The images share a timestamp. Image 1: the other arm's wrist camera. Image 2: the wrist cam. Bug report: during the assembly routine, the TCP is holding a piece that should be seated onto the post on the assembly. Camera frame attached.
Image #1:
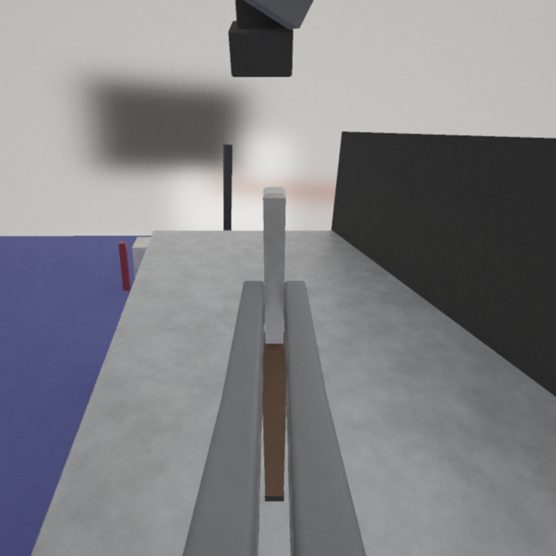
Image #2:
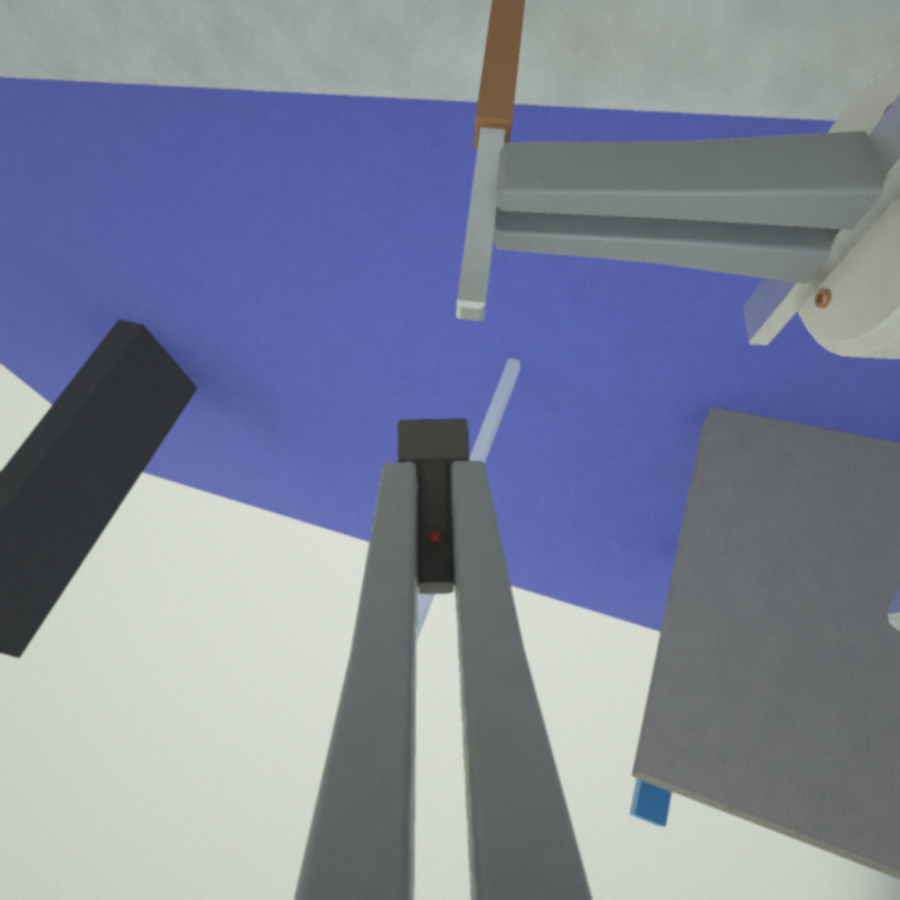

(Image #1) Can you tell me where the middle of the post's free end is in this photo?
(274, 189)
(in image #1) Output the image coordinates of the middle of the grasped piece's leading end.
(262, 69)
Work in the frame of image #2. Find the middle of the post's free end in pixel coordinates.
(470, 314)
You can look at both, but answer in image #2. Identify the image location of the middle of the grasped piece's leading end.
(433, 433)
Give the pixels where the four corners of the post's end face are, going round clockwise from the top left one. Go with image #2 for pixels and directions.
(460, 307), (480, 309), (479, 320), (460, 318)
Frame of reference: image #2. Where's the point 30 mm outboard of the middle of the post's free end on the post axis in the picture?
(454, 441)
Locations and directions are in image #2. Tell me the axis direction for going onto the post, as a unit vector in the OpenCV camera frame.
[0.12, -0.91, 0.41]
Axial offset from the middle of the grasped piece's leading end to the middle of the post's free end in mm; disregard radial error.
27.5 mm
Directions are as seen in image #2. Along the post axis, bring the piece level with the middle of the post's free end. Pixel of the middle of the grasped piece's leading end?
(449, 319)
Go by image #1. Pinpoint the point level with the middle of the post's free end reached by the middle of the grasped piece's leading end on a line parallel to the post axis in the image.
(264, 183)
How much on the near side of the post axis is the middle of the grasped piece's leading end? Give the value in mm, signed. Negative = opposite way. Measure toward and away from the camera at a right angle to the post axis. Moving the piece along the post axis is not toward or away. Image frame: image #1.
-4.5
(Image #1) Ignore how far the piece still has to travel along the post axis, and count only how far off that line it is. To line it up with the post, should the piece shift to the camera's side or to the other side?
the camera's side
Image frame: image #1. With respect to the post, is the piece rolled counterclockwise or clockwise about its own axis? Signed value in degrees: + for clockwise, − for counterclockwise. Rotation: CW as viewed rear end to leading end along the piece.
0
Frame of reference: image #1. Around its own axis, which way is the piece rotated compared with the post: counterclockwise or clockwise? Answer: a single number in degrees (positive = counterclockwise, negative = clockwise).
0
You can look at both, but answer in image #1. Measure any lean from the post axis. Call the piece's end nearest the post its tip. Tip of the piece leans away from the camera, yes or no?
Yes
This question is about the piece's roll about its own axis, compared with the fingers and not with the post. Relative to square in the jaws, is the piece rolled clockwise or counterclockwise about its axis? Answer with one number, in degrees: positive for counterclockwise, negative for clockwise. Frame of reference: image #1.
0
